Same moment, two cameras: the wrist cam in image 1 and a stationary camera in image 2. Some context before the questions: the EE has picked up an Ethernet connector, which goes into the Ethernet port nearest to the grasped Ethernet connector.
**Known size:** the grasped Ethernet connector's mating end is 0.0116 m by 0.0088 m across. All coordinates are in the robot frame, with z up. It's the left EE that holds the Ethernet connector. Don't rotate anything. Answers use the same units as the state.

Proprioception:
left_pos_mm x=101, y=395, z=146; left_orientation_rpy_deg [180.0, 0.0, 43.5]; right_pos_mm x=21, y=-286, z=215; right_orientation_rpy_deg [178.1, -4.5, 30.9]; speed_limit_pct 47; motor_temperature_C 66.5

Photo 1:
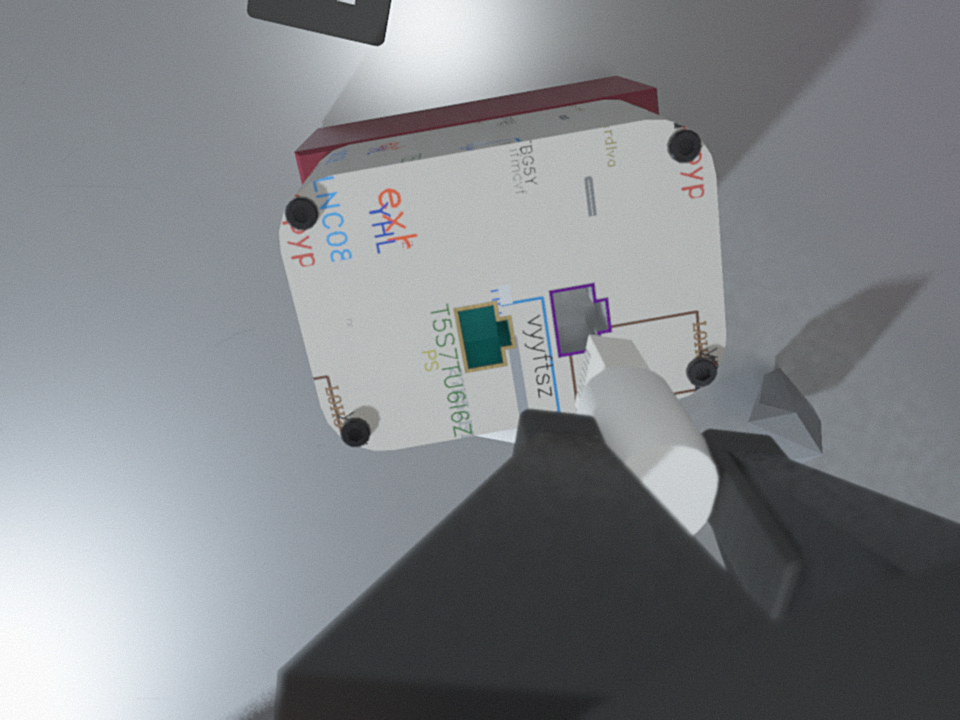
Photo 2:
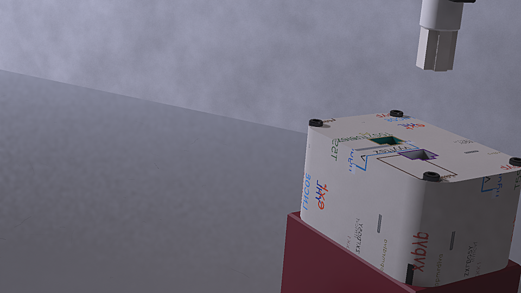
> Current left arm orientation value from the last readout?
[180.0, 0.0, 43.5]

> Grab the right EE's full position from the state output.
x=21, y=-286, z=215
